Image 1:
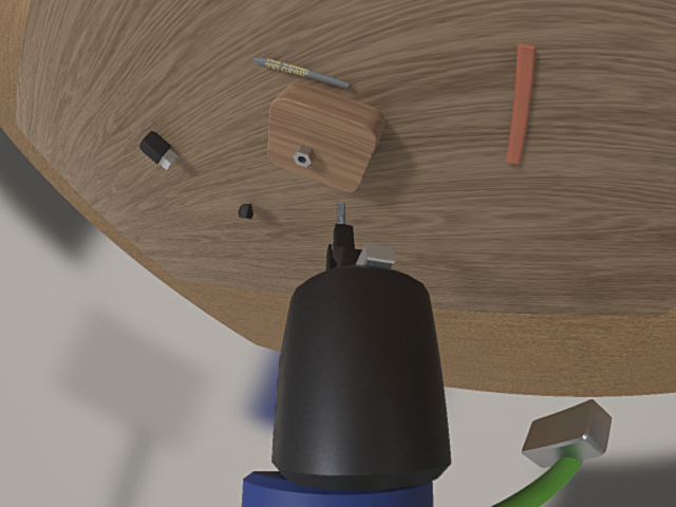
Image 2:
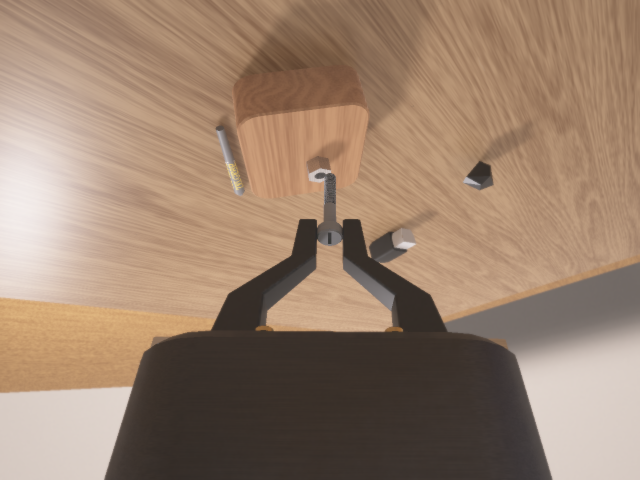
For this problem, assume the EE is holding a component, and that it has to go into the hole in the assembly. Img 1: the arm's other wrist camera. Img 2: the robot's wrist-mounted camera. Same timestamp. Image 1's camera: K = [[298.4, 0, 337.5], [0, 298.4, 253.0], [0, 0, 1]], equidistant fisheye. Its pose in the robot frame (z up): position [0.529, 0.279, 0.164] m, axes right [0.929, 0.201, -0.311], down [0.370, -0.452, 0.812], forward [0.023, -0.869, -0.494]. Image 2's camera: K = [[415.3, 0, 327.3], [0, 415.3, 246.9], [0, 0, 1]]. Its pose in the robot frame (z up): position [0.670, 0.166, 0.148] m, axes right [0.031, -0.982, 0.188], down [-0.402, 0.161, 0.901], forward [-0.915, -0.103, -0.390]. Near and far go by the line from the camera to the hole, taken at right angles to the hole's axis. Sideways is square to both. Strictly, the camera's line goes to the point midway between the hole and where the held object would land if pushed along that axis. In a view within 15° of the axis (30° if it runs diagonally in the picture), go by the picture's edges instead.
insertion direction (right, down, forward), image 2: [-0.19, -0.90, 0.39]
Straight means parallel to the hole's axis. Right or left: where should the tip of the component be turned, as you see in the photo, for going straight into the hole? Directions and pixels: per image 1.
right
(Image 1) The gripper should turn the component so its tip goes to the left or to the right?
So the tip goes to the right.
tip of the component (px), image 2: [330, 177]
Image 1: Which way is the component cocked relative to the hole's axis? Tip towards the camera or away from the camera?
away
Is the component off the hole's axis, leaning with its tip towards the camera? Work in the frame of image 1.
no
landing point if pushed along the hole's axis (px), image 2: [319, 131]
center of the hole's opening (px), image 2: [320, 175]
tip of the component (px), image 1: [341, 205]
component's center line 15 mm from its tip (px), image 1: [341, 223]
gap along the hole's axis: 2.40 cm
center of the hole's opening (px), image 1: [301, 159]
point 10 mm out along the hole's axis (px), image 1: [295, 169]
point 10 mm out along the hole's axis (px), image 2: [323, 192]
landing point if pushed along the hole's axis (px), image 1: [352, 178]
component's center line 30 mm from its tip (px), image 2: [329, 231]
